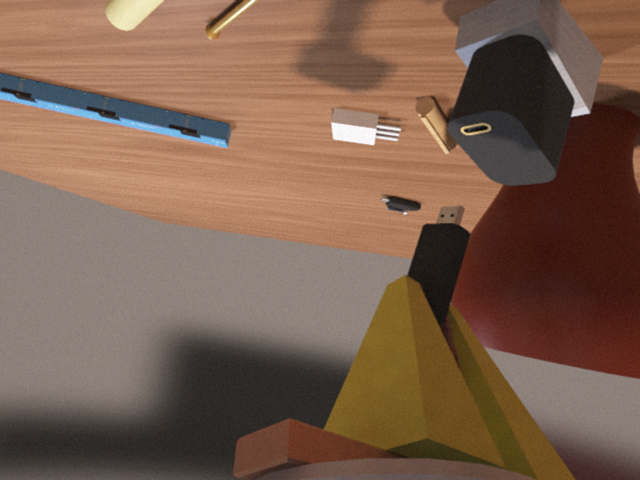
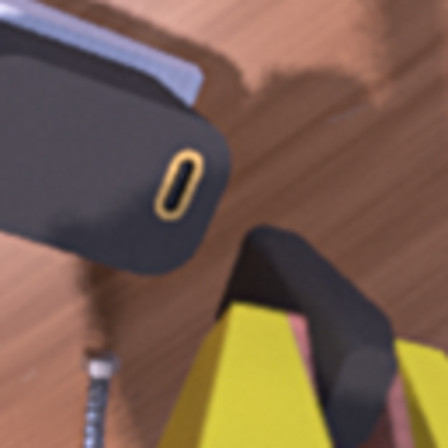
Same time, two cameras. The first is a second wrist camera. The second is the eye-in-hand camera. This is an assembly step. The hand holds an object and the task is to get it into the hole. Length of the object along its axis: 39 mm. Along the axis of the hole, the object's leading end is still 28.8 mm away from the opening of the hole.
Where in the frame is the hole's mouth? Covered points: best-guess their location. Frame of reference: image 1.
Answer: [475, 129]
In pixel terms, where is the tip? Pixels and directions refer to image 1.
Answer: [452, 207]
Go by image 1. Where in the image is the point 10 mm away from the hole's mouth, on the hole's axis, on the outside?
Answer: [467, 155]
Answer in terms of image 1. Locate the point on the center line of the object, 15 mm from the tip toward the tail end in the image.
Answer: [438, 253]
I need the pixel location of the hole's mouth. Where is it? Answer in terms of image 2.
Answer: [179, 185]
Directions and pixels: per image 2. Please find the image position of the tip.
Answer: [242, 263]
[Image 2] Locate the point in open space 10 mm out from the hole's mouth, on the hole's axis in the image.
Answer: [200, 208]
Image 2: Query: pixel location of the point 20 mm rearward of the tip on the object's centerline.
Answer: [295, 323]
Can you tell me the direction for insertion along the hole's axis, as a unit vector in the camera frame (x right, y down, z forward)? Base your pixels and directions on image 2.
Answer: [-0.17, -0.30, 0.94]
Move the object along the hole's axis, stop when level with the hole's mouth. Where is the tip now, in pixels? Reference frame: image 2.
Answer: [174, 189]
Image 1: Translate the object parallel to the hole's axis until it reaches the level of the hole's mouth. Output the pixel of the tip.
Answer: [478, 129]
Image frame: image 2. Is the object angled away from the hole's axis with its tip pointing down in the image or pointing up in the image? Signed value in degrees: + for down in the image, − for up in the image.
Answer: 3
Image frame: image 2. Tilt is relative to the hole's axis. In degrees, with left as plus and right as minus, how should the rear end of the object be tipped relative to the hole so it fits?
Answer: -3°
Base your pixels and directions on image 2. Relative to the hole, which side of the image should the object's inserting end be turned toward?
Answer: Left
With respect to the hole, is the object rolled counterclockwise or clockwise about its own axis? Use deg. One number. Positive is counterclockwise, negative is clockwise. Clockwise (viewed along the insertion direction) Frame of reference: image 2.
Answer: 4
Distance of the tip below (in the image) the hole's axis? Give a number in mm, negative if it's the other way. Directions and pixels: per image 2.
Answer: 0.5
